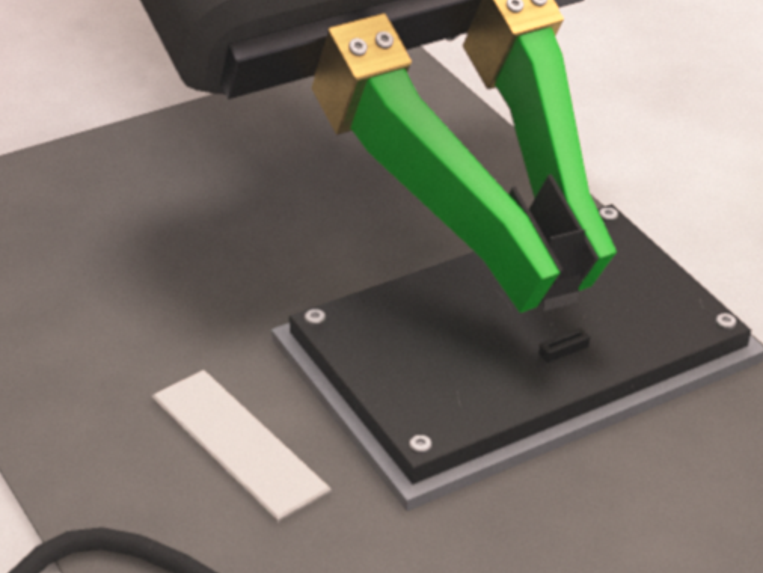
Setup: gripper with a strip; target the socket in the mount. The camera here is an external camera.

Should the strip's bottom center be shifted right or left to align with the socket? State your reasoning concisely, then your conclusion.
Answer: Bottom at (559, 305), socket at (565, 339)
Gap along the axis ≈ 9.3 mm
Pushed straight in, it lands at (556, 331)
Its miss has a component of 9.1 px left
Scale that way ≈ 3.59 px/mm
Offset = 9.1 / 3.59 = 2.5 mm
Answer: right
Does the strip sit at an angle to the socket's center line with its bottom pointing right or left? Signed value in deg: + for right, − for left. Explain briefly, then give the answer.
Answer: Bottom at (559, 305)
20 mm back along its center line: (566, 248)
If it were straight, that would be at (566, 247)
The difference has a component of 0.1 px right
At about 3.77 px/mm, that's 0.1 / 3.77 = 0.0 mm
Its tail end leans asin(0.0 / 20) = 0° that way
Answer: 0
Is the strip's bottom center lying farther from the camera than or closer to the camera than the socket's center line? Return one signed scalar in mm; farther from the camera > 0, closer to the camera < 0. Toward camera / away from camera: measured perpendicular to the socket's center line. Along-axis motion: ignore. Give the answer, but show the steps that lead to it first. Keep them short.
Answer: Bottom at (559, 305), socket at (565, 339)
Gap along the axis ≈ 9.3 mm
Pushed straight in, it lands at (556, 331)
Its miss has a component of 6.7 px farther from the camera
Scale that way ≈ 2.34 px/mm
Offset = 6.7 / 2.34 = 2.9 mm
Answer: 2.9
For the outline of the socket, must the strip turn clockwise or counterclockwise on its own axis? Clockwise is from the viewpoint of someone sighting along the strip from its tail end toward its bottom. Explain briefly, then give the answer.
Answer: Across its bottom, its midline runs from (542, 310) to (576, 301)
Matched to the socket, that would run from (544, 311) to (575, 299)
So it's rolled about 8° clockwise
Answer: counterclockwise
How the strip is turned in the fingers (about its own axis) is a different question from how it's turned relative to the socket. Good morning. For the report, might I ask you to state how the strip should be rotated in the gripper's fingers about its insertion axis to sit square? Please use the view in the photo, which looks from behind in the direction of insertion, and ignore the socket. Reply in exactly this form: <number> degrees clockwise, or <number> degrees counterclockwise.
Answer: 8 degrees counterclockwise
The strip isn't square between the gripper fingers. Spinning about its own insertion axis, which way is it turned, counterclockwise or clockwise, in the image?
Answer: clockwise
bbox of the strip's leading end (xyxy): [542, 300, 577, 311]
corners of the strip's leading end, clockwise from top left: (542, 309), (575, 300), (577, 302), (543, 311)
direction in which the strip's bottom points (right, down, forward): [-0.06, 0.69, 0.72]
